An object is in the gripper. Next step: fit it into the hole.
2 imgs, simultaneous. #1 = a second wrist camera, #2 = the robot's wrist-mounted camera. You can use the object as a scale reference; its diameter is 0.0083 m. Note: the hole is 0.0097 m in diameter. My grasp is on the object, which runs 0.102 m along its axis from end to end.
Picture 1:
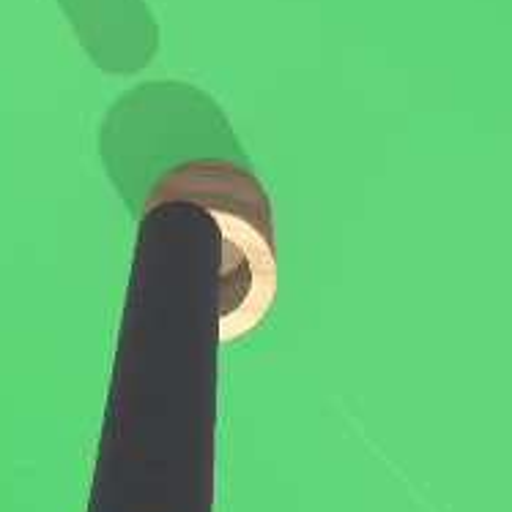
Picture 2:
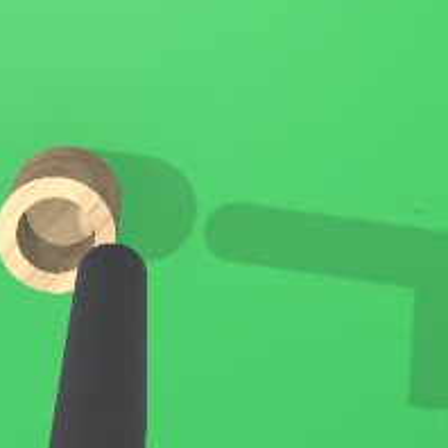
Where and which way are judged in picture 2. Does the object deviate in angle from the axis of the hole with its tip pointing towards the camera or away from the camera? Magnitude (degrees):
0°
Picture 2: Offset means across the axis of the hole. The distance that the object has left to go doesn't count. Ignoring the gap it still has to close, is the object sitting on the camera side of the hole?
No
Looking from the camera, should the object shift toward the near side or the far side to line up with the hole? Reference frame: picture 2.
Near side
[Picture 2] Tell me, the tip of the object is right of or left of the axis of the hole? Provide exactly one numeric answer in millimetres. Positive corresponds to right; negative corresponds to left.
7.6
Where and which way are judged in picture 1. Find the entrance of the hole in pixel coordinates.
[204, 277]
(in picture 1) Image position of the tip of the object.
[179, 240]
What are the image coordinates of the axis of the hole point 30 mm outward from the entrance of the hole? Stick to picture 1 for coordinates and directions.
[198, 406]
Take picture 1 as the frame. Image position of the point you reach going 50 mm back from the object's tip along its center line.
[153, 483]
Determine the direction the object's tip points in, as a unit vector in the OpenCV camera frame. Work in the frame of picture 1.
[0.01, -0.25, 0.97]
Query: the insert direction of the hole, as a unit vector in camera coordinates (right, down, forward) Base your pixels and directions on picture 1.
[0.00, -0.27, 0.96]
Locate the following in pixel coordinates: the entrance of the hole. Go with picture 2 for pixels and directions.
[55, 235]
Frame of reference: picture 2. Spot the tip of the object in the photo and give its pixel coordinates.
[112, 276]
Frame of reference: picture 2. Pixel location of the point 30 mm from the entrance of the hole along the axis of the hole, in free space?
[31, 318]
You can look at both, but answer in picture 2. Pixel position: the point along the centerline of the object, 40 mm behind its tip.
[100, 418]
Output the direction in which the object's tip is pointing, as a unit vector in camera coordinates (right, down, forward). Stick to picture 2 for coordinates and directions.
[0.01, -0.25, 0.97]
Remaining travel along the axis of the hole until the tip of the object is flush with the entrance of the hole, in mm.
8.9 mm
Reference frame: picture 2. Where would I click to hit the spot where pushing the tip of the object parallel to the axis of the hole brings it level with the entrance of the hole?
[115, 254]
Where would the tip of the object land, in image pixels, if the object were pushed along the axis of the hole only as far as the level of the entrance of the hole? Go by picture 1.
[182, 210]
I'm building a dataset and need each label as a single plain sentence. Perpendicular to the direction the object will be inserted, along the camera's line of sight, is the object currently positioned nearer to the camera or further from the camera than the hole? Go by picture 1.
It is positioned nearer to the camera.
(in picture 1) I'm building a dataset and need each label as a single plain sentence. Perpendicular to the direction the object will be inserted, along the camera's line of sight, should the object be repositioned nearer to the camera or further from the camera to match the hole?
It should be repositioned further from the camera.
